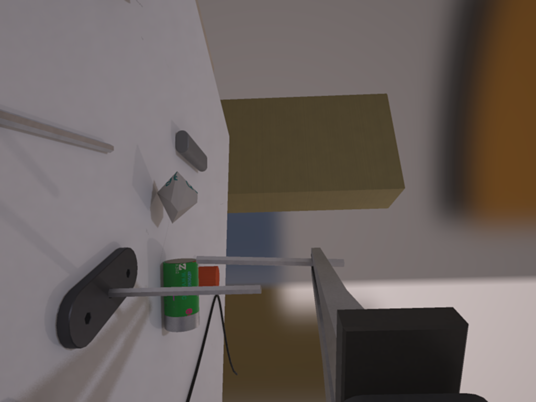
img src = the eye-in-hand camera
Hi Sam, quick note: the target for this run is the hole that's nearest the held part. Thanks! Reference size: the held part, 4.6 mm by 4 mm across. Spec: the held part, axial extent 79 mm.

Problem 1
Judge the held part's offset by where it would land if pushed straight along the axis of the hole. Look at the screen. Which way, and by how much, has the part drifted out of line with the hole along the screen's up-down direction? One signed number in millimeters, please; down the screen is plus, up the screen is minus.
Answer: -6.2 mm
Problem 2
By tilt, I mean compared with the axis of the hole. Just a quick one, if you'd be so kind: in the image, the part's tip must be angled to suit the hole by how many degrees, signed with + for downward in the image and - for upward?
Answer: +3°
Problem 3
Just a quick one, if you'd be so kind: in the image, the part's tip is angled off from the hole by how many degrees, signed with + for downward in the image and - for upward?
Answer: -3°
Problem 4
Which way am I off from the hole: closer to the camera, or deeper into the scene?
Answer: Closer to the camera.
